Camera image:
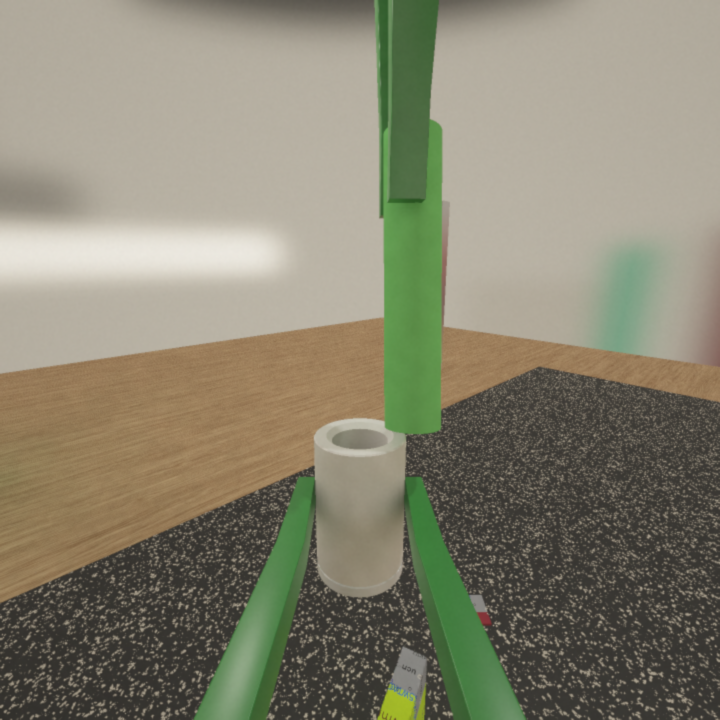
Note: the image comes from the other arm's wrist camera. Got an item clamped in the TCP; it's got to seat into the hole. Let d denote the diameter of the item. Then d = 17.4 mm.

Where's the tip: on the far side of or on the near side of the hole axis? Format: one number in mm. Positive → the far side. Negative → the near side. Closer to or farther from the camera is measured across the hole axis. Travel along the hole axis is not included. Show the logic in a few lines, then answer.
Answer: Tip at (412, 426), hole at (359, 434)
Gap along the axis ≈ 4.3 mm
Pushed straight in, it lands at (411, 439)
Its miss has a component of 3.5 px to the near side
Scale that way ≈ 1.29 px/mm
Offset = 3.5 / 1.29 = 2.7 mm
Final answer: -2.7
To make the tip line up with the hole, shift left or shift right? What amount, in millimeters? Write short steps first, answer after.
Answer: Tip at (412, 426), hole at (359, 434)
Gap along the axis ≈ 4.3 mm
Pushed straight in, it lands at (411, 439)
Its miss has a component of 52.0 px right
Scale that way ≈ 3.15 px/mm
Offset = 52.0 / 3.15 = 16.5 mm
Final answer: 16.5 mm left
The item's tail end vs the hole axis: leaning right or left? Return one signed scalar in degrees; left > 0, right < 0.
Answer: 1
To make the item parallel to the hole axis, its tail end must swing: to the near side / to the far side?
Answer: near side
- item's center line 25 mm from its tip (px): (412, 346)
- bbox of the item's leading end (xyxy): [384, 420, 440, 433]
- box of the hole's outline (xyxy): [331, 424, 388, 446]
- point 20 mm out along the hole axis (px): (359, 374)
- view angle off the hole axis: 67°
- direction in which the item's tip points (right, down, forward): [0.01, 1.00, 0.06]
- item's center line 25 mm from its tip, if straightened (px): (414, 347)
